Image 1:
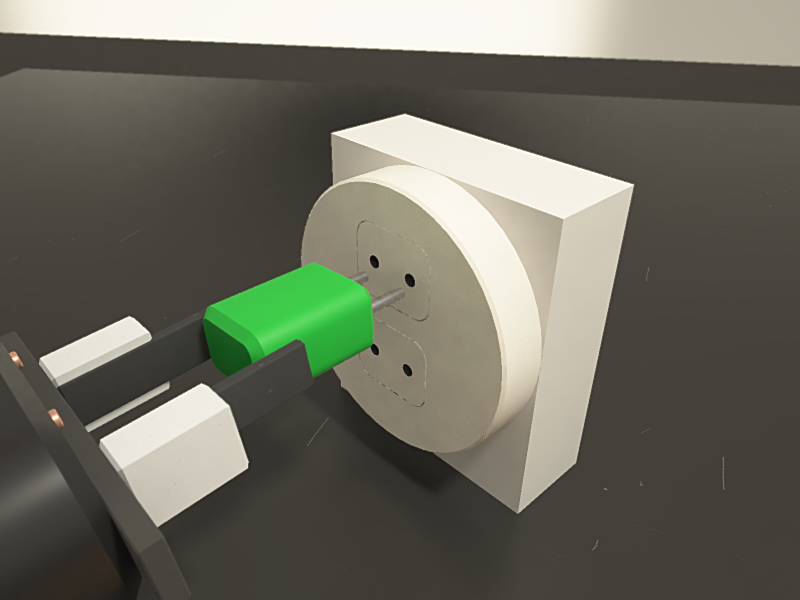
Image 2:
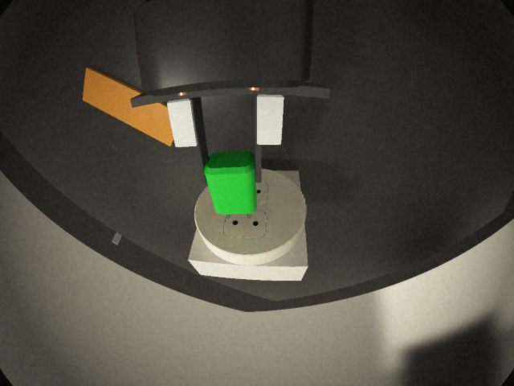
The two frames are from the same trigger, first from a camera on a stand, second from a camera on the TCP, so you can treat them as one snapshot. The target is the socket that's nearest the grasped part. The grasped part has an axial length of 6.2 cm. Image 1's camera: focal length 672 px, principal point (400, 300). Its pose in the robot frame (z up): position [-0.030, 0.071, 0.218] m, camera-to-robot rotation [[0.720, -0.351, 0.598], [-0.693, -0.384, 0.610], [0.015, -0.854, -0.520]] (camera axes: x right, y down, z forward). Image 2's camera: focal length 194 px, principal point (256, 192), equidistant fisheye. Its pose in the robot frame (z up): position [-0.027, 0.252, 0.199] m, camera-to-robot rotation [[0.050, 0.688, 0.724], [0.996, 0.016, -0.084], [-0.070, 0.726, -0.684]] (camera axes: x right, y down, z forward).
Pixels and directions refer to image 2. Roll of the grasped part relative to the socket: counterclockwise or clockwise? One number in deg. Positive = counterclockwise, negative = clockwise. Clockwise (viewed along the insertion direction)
4
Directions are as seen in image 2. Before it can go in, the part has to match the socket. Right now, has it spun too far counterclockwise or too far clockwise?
counterclockwise
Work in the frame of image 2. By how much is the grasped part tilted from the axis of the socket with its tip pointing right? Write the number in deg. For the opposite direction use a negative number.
-1
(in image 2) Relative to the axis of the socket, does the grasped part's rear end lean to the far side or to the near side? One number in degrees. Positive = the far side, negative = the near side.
1
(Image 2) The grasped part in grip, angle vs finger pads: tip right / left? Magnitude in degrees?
Right, 2°
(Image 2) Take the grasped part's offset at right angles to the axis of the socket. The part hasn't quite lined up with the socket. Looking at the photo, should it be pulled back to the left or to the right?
It should be pulled back to the right.
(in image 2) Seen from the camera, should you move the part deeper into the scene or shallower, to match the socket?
Shallower
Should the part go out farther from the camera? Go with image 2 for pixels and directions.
No
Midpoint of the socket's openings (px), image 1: (391, 270)
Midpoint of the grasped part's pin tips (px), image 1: (383, 283)
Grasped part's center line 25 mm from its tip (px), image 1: (327, 310)
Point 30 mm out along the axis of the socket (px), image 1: (327, 299)
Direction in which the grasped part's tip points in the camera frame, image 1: [0.73, -0.37, 0.58]
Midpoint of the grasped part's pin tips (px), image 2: (238, 217)
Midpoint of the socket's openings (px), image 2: (245, 223)
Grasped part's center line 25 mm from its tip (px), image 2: (235, 197)
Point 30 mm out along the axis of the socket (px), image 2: (241, 201)
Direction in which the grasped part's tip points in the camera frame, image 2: [0.04, 0.71, 0.71]
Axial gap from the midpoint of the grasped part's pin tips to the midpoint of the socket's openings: 8.7 mm
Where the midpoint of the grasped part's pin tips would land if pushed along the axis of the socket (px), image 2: (240, 222)
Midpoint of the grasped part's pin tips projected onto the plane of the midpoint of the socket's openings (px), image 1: (400, 275)
